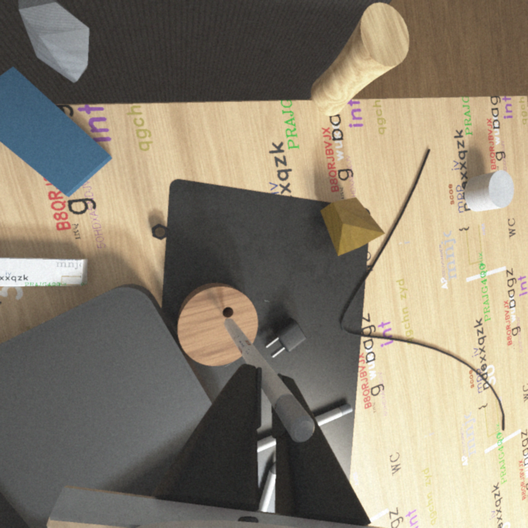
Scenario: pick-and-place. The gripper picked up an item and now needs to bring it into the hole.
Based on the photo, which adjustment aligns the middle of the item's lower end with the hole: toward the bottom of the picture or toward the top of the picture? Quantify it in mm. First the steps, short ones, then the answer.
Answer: Leading end at (225, 318), hole at (227, 312)
Gap along the axis ≈ 2.1 mm
Pushed straight in, it lands at (225, 318)
Its miss has a component of 5.7 px toward the bottom of the picture
Scale that way ≈ 1.13 px/mm
Offset = 5.7 / 1.13 = 5.0 mm
Answer: up, 5.0 mm

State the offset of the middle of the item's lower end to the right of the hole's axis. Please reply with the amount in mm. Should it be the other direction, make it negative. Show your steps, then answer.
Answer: Leading end at (225, 318), hole at (227, 312)
Gap along the axis ≈ 2.1 mm
Pushed straight in, it lands at (225, 318)
Its miss has a component of 2.5 px to the left
Scale that way ≈ 1.14 px/mm
Offset = 2.5 / 1.14 = 2.2 mm
Answer: -2.2

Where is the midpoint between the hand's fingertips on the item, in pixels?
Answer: (266, 373)

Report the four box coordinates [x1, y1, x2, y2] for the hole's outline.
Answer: [222, 306, 233, 317]

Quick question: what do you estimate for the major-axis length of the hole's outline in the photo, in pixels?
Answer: 11 px

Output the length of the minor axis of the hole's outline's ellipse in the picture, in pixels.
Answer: 11 px

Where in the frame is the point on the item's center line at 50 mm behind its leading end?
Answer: (238, 336)

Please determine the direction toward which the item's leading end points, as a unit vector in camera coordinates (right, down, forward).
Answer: [-0.31, -0.04, 0.95]

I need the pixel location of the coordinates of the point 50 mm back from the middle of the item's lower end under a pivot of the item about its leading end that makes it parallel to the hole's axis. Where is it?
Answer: (238, 336)
